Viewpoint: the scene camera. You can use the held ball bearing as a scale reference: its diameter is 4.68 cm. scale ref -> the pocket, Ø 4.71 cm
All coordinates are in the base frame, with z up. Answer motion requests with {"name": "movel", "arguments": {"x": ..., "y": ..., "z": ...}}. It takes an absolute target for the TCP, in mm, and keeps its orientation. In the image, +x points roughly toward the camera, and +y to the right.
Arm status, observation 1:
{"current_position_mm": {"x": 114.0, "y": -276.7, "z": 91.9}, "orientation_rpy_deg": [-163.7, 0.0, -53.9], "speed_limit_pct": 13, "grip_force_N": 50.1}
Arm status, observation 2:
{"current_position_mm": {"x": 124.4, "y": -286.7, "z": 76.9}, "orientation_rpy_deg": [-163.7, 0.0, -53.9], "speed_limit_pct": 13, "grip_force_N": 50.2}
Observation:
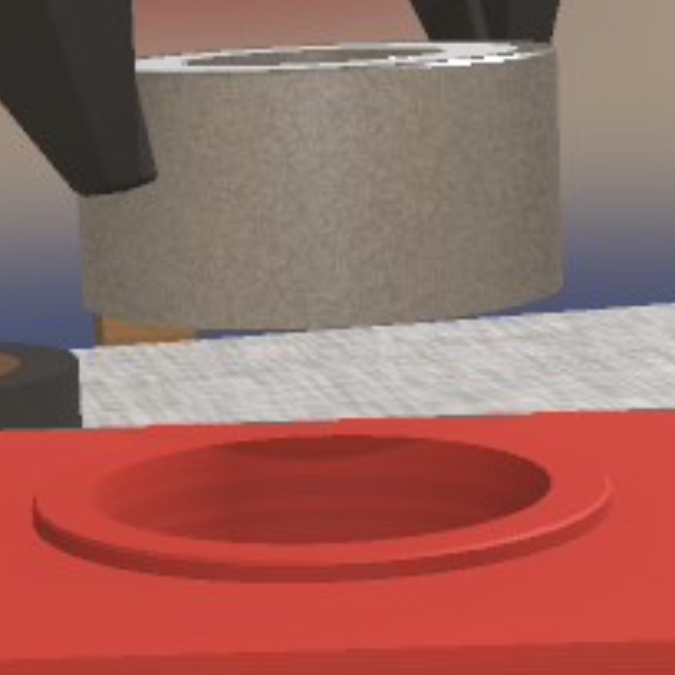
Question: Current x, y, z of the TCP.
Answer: {"x": 124.4, "y": -286.7, "z": 76.9}
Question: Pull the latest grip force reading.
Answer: 50.2 N
